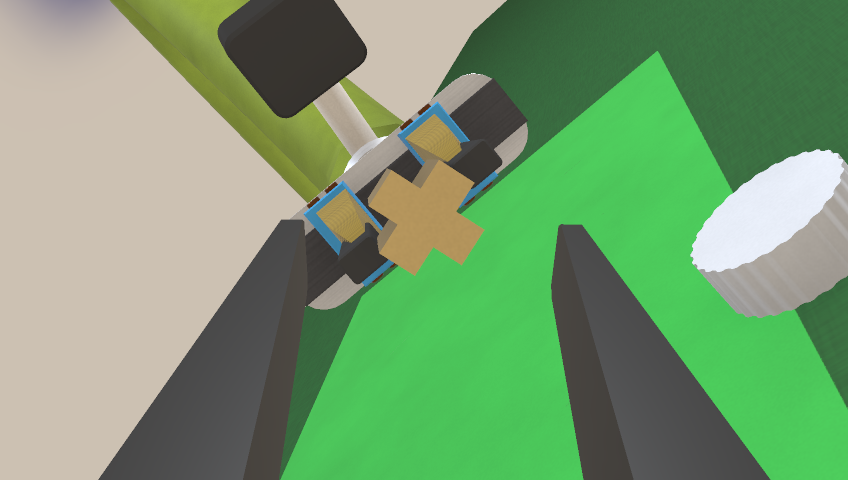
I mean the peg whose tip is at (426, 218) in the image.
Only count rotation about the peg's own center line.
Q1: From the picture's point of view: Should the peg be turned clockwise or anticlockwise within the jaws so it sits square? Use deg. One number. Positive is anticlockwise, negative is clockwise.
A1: -17.5
